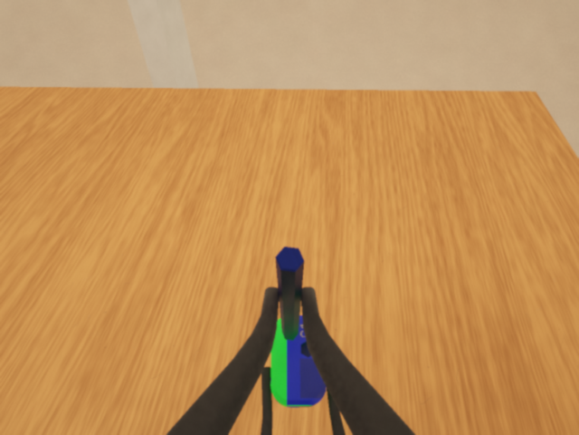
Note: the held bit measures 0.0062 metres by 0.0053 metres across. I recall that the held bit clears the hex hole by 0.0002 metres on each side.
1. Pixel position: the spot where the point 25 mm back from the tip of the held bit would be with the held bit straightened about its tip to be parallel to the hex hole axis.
(290, 317)
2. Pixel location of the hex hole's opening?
(307, 348)
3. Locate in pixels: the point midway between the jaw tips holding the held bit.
(289, 293)
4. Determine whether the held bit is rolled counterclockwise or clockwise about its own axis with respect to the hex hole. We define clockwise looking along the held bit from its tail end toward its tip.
Counterclockwise
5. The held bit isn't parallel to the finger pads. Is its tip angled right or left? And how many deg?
0°
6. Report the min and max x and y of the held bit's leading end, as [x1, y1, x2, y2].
[282, 325, 297, 340]
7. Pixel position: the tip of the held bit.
(290, 332)
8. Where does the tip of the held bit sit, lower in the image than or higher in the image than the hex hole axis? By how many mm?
4.1 mm higher
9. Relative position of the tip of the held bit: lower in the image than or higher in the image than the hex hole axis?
Higher
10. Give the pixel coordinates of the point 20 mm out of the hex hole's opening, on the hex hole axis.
(310, 339)
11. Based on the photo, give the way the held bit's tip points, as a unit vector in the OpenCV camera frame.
[0.00, 0.45, 0.89]
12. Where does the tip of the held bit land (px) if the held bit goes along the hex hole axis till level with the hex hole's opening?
(290, 337)
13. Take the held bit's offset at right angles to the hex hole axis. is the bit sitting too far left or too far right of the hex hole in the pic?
too far left
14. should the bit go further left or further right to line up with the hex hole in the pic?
further right
